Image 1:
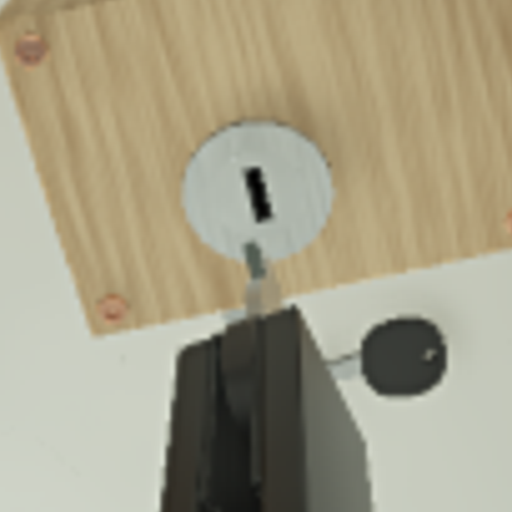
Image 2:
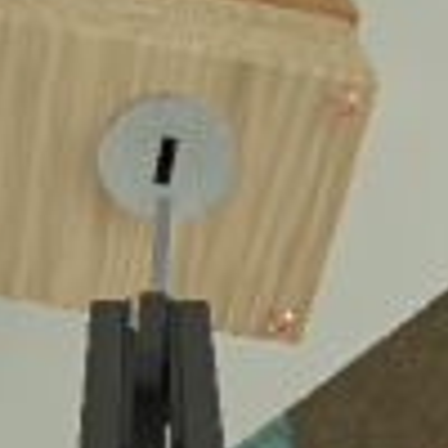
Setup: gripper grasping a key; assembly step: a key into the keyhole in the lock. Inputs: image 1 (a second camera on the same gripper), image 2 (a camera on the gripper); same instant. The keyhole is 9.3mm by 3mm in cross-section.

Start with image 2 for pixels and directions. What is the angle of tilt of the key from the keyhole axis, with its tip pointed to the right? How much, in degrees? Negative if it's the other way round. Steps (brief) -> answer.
Tip at (166, 211)
50 mm back along its center line: (148, 429)
If it were straight, that would be at (163, 418)
The difference has a component of 15.8 px to the left
At about 8.75 px/mm, that's 15.8 / 8.75 = 1.8 mm
Its rear end leans asin(1.8 / 50) = 2° that way, so its tip points to the right
So: 2

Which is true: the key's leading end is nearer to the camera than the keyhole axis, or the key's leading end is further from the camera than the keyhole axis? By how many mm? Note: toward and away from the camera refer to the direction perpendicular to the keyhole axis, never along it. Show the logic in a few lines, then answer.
Image 2: tip at (166, 211), keyhole at (165, 161)
Image 1: tip at (261, 258), keyhole at (257, 194)
Let g be the gap along the axis, d the offset away from image 2's camera, and s the offset to the right in image 2
s ≈ 0.2 mm
In image 2 it looks 7.8 mm out along the axis: 0.43 g + 0.9 d = 7.8
In image 1 it looks 9.0 mm out along the axis: 0.4 g - 0.85 d + 0.34 s = 9.0
Solving: g = 20.2 mm, d = -1.0 mm
So: nearer, 1.0 mm

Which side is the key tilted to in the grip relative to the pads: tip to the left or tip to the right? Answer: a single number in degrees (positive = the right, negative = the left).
4
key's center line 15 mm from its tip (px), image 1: (264, 306)
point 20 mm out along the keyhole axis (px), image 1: (259, 251)
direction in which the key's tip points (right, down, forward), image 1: [-0.03, -0.38, 0.92]
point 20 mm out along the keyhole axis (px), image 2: (165, 216)
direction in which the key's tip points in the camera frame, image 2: [0.07, -0.51, 0.86]
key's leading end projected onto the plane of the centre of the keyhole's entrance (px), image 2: (166, 156)
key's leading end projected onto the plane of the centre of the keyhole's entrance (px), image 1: (259, 200)
